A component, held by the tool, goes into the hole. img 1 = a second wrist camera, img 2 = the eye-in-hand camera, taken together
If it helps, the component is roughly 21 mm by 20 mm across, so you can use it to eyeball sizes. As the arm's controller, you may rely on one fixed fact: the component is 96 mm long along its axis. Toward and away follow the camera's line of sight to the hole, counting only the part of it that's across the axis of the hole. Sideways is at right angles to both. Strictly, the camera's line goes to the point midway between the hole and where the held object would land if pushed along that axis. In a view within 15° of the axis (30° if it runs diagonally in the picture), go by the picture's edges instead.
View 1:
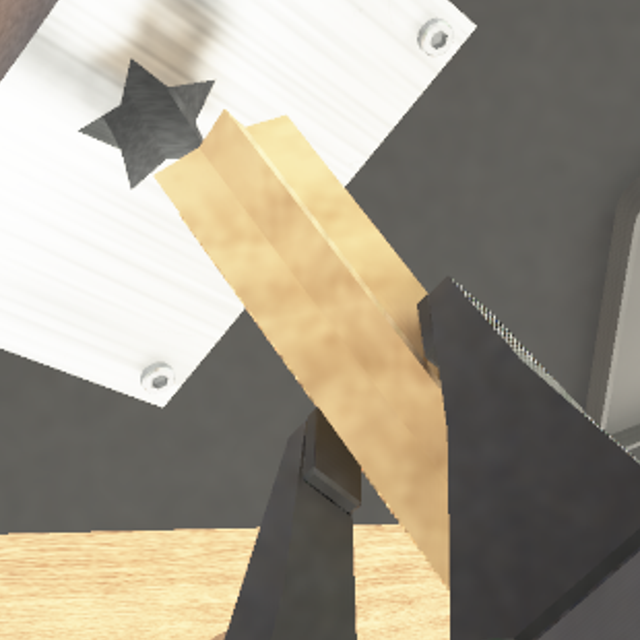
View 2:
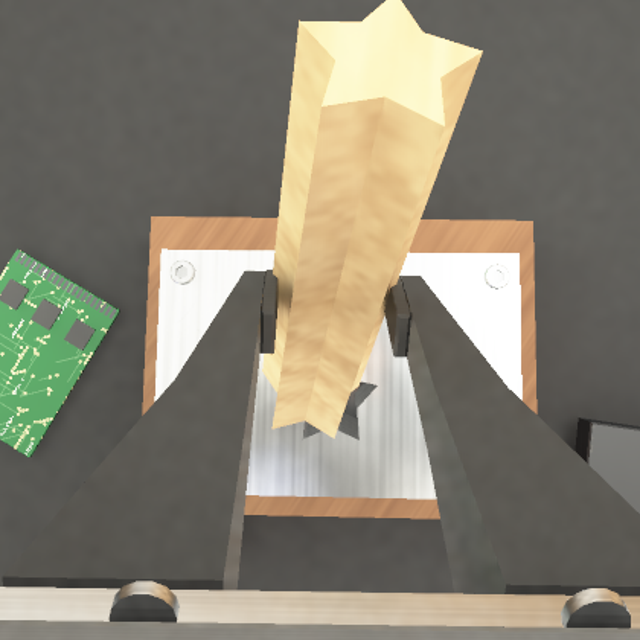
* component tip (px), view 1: x=220, y=158
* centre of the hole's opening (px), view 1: x=154, y=124
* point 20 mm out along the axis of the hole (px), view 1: x=195, y=192
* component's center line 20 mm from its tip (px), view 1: x=302, y=268
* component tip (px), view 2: x=308, y=393
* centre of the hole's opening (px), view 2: x=331, y=399
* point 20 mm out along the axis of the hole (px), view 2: x=330, y=407
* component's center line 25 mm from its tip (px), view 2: x=320, y=341
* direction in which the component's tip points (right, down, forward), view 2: [-0.11, 0.55, 0.83]
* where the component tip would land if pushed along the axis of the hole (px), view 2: x=311, y=388
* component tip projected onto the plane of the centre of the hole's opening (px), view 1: x=187, y=108
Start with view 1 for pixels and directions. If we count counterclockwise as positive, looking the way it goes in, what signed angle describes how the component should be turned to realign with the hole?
7°
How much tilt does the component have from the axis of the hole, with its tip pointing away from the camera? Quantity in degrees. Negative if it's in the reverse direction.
-27
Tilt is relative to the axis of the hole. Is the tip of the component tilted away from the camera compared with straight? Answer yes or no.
no
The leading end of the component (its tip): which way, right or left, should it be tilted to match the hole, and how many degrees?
Right, 4°
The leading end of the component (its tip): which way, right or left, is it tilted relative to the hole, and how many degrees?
Left, 4°
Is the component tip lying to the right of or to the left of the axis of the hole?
right
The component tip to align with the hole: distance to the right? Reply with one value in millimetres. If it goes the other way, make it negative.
-5.3
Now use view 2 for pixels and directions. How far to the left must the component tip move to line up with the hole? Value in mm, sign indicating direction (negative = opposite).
-4.7
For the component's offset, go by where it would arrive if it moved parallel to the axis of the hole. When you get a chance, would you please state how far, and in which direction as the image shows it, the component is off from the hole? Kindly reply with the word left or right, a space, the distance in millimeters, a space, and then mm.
left 4.7 mm
